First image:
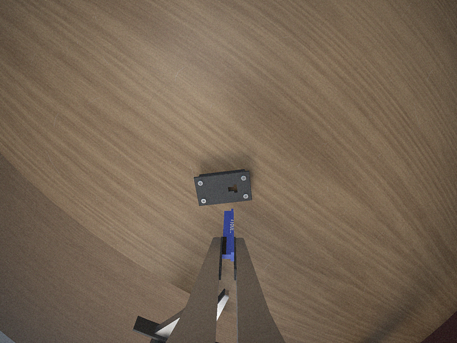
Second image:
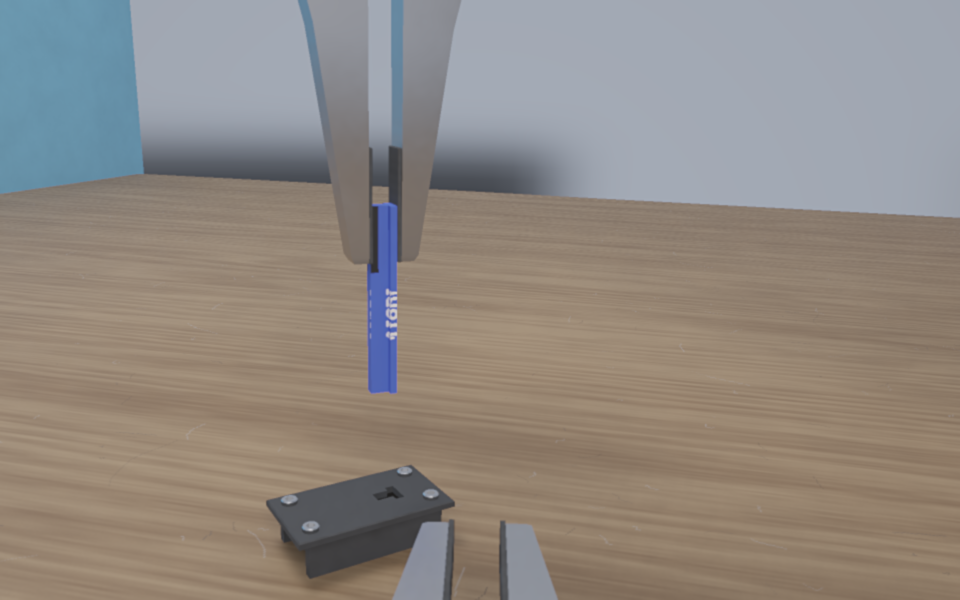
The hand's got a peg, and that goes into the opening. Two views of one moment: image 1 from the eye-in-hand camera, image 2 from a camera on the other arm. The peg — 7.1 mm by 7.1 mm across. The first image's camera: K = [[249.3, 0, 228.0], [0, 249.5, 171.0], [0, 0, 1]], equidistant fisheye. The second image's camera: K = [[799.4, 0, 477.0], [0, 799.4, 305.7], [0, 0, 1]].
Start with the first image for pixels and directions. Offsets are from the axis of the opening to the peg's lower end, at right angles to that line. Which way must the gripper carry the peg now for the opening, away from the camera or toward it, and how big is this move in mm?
Toward the camera, 4.5 mm.

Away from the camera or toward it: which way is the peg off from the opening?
away

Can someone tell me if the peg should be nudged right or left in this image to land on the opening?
It should be nudged right.
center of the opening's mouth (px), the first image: (232,188)
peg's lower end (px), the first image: (228,212)
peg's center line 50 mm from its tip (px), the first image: (228,251)
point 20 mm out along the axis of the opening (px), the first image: (232,198)
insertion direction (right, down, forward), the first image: [0.01, -0.33, 0.94]
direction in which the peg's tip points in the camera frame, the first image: [0.01, -0.33, 0.94]
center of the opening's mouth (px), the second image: (386,494)
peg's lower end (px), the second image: (381,390)
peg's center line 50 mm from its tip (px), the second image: (380,222)
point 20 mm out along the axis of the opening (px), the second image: (386,435)
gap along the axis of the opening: 36.7 mm
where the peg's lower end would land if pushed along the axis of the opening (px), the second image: (382,502)
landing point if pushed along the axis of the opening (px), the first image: (229,193)

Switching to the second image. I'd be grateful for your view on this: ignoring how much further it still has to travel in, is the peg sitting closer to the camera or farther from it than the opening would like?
closer

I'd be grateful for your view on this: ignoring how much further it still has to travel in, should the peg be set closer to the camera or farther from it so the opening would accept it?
farther
